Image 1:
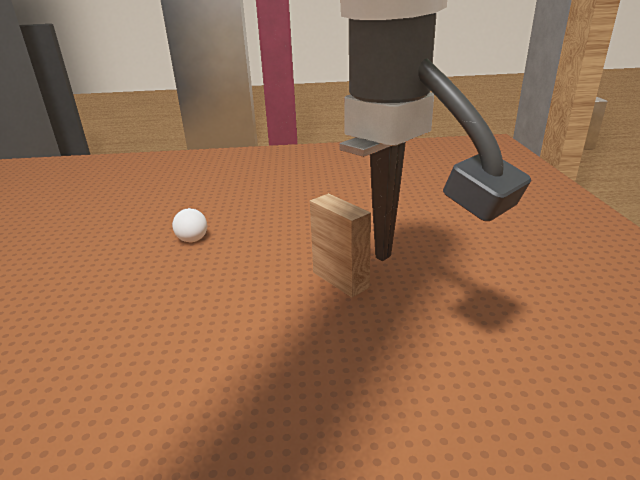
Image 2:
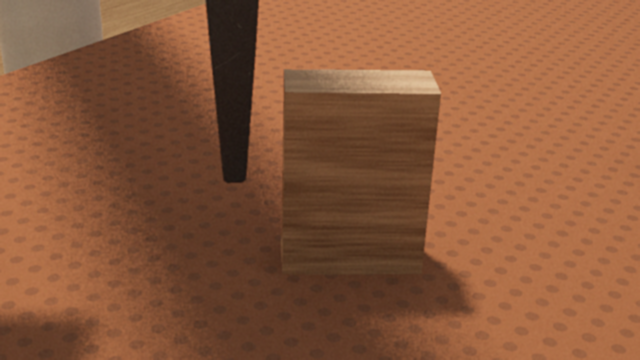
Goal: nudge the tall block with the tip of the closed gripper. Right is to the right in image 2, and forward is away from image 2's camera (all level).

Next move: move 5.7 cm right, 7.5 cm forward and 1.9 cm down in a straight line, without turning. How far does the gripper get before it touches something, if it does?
About 1.9 cm
